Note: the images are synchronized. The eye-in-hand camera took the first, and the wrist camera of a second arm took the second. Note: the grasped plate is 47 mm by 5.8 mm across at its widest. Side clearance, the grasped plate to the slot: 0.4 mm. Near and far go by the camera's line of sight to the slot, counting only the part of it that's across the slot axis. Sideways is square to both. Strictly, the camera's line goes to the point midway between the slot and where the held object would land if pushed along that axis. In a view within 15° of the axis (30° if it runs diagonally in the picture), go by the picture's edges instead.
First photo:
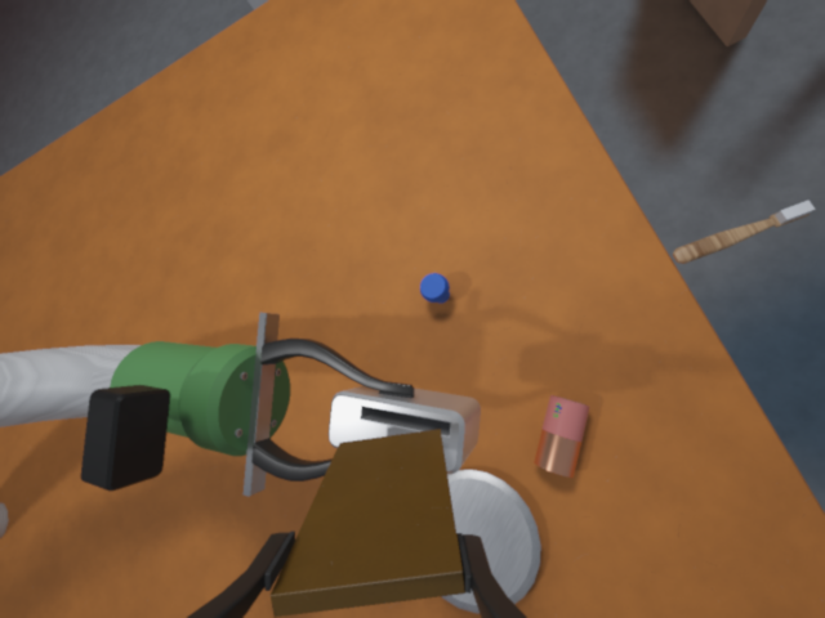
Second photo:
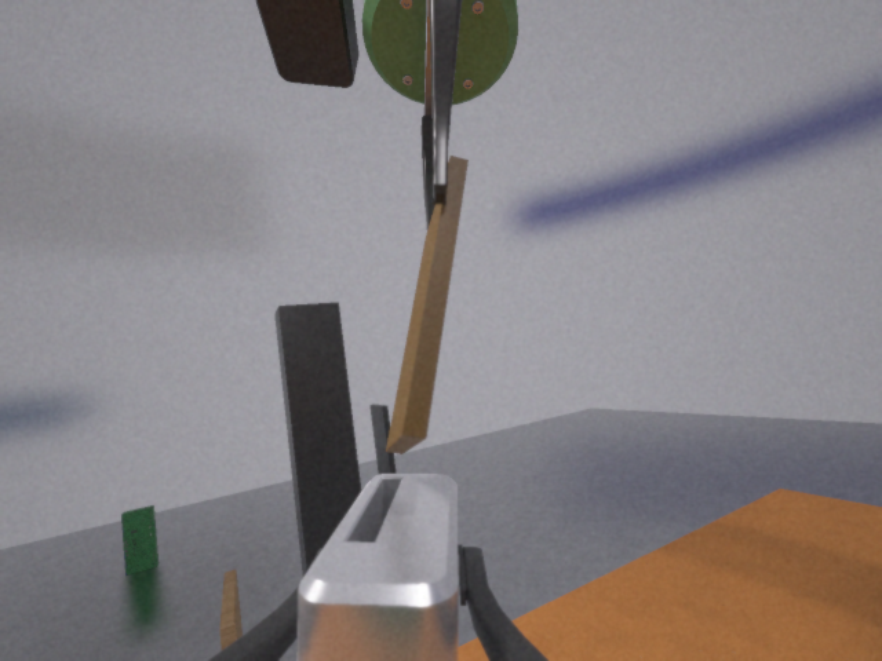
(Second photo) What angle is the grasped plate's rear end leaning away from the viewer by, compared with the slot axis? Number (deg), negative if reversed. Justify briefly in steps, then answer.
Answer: If it were straight, the grasped plate would be seen about 77° from end-on
It's seen about 96° from end-on
Its rear end leans 96 - 77 = 19° away from the viewer, so its tip points toward the viewer
Answer: 19
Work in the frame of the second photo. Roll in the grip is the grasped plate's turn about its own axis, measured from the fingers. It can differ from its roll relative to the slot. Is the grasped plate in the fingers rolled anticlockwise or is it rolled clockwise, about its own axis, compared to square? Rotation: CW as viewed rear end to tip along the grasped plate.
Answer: anticlockwise
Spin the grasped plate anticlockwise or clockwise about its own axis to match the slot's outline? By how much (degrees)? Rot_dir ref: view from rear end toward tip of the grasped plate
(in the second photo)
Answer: 12° clockwise
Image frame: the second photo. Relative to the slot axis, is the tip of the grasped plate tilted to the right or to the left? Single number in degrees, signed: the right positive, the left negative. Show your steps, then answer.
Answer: Tip at (402, 446)
50 mm back along its center line: (428, 292)
If it were straight, that would be at (403, 273)
The difference has a component of 28.0 px to the right
At about 3.21 px/mm, that's 28.0 / 3.21 = 8.7 mm
Its rear end leans asin(8.7 / 50) = 10° that way, so its tip points to the left
Answer: -10
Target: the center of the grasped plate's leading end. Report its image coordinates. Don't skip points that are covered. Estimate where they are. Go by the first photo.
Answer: (390, 441)
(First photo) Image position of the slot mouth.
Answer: (403, 420)
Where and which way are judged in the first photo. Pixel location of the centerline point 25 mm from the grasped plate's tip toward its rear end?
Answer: (386, 468)
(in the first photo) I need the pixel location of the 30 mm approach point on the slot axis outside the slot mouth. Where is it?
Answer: (378, 434)
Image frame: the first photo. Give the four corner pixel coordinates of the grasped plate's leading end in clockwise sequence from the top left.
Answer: (339, 442), (440, 428), (442, 440), (341, 454)
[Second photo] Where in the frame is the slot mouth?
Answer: (379, 502)
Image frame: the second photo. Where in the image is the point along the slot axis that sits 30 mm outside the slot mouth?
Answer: (380, 396)
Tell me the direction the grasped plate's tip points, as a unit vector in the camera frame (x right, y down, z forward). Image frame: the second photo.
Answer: [-0.14, 0.91, -0.39]
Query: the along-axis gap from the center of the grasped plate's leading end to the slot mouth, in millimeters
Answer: 15.7
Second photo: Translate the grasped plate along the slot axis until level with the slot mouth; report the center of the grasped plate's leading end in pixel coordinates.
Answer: (402, 502)
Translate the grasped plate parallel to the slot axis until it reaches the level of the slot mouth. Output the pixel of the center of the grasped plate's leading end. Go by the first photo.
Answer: (403, 433)
